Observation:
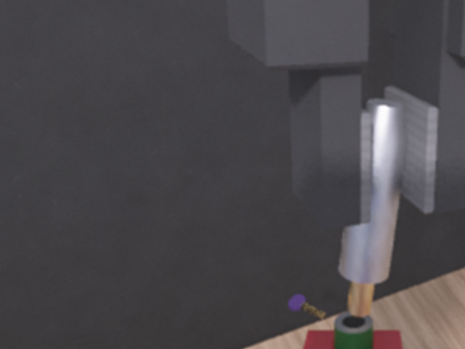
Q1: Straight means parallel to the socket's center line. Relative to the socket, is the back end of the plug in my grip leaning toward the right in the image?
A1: Yes
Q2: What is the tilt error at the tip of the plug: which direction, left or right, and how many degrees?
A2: Left, 6.2°
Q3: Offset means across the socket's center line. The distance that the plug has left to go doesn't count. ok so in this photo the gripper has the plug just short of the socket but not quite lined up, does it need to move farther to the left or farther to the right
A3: farther to the left
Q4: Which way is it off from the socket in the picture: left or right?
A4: Right
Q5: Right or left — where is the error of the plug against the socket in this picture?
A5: Right
